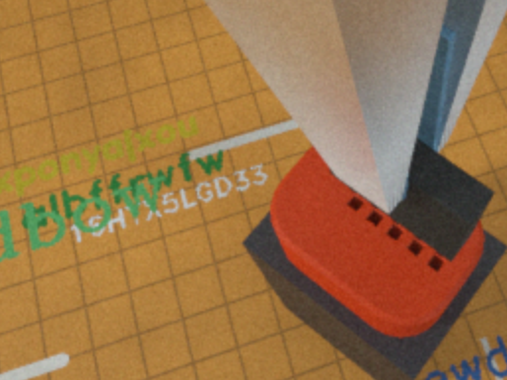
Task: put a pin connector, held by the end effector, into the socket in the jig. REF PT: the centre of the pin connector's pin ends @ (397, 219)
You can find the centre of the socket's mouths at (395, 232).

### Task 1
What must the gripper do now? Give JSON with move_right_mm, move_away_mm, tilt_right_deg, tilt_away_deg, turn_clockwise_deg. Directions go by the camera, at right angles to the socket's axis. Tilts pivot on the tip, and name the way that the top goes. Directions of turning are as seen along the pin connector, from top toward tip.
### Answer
{"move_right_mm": 0.0, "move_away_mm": 0.0, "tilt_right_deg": 0, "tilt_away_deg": 0, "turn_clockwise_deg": 0}
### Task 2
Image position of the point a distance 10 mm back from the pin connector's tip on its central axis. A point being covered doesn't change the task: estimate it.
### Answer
(399, 203)
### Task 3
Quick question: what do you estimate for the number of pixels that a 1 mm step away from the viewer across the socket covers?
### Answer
4.8
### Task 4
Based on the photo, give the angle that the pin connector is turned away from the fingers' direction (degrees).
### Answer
2.6
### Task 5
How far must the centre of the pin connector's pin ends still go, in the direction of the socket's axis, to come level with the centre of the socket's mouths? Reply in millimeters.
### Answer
8.9 mm
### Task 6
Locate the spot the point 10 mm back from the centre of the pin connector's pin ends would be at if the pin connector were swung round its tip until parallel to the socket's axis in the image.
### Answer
(399, 203)
